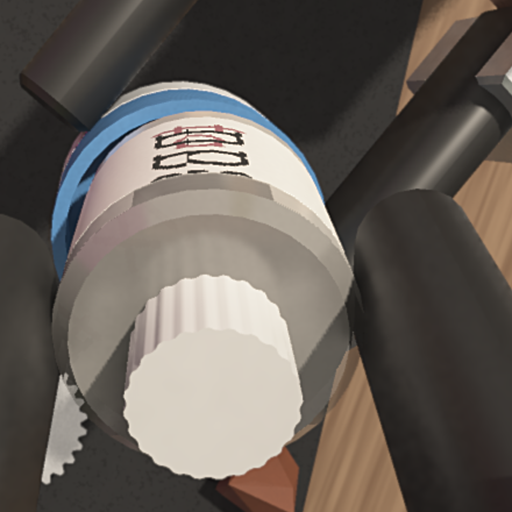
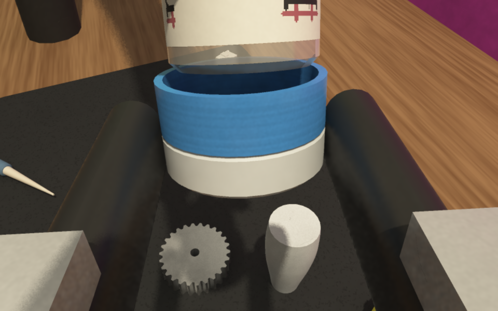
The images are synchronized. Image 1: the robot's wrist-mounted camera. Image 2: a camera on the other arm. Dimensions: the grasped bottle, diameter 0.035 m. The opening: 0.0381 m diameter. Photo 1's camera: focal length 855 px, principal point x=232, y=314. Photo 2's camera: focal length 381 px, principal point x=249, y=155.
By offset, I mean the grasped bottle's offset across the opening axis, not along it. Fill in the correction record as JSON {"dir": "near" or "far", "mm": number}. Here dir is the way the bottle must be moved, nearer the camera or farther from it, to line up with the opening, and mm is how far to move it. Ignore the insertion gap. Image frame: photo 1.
{"dir": "far", "mm": 2.4}

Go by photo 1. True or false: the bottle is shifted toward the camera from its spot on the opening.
True

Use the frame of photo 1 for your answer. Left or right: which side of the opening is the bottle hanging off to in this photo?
right

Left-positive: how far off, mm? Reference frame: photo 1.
-2.3 mm

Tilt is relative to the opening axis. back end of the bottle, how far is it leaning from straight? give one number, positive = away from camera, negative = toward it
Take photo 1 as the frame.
+4°

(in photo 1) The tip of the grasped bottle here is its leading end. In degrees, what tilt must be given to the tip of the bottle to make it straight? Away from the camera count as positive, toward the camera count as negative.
+4°

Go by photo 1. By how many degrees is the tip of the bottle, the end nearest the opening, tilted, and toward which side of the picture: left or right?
6° to the right
